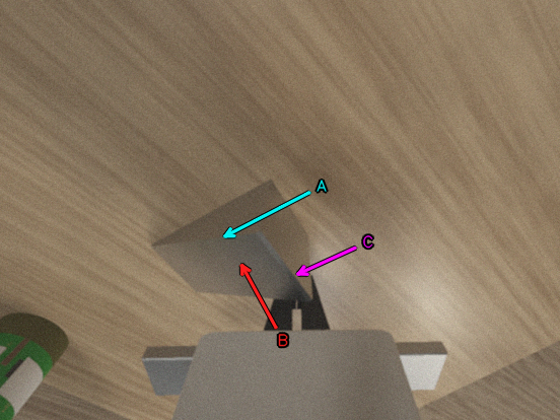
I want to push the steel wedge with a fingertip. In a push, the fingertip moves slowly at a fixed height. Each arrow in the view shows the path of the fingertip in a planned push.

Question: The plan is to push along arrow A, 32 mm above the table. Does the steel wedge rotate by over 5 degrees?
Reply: Yes.
